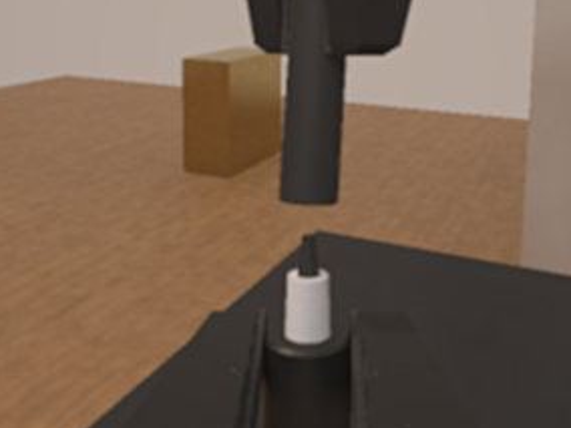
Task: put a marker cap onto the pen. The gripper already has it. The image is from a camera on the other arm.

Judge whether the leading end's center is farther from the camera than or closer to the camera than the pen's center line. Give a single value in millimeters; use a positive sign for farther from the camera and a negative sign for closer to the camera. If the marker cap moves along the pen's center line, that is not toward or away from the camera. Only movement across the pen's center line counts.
0.2
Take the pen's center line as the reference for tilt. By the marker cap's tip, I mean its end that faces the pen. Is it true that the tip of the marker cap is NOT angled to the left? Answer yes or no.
no
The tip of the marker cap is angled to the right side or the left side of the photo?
It is angled to the left side.
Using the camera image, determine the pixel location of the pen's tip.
[308, 236]
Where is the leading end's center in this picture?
[308, 201]
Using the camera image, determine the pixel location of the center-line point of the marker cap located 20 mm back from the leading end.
[315, 89]
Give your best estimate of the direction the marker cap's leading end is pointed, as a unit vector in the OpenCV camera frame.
[-0.06, 1.00, -0.07]
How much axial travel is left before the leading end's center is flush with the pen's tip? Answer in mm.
6.1 mm
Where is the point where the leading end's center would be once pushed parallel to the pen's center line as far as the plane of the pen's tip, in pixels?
[308, 235]
